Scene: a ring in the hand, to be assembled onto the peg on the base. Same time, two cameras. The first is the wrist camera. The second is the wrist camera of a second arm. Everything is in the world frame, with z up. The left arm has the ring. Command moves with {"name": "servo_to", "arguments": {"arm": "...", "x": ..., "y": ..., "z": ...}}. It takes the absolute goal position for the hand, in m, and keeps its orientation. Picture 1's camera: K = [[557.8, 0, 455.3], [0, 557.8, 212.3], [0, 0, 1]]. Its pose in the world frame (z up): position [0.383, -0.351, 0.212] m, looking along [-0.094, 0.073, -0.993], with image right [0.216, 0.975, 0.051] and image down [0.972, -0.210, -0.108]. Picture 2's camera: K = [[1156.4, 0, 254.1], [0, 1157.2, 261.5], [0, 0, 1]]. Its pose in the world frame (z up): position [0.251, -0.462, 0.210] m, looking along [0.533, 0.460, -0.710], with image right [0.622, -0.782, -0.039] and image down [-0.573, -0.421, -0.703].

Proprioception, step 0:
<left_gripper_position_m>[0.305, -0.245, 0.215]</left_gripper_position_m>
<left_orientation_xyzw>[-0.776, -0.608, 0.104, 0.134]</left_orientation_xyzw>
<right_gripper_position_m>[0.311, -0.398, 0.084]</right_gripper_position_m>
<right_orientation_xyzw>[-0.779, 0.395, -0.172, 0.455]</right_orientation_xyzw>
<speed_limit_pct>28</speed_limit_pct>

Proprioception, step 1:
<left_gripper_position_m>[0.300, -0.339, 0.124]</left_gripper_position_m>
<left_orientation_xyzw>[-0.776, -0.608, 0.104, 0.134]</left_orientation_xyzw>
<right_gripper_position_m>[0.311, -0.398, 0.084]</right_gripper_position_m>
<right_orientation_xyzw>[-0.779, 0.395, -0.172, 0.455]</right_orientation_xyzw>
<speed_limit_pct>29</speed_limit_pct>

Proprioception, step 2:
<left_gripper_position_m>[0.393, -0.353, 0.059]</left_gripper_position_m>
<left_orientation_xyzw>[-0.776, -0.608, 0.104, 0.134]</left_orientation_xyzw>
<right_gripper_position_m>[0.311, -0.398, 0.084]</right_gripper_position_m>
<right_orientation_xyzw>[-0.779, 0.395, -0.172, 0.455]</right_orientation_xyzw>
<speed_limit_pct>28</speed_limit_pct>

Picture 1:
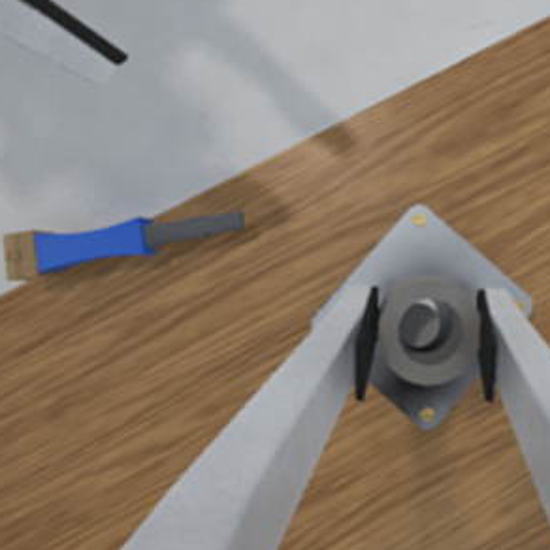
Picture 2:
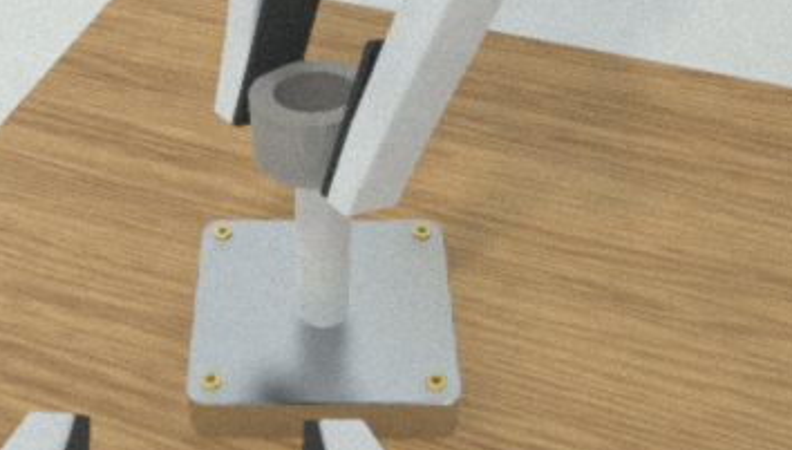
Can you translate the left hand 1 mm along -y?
{"name": "servo_to", "arguments": {"arm": "left", "x": 0.393, "y": -0.354, "z": 0.059}}
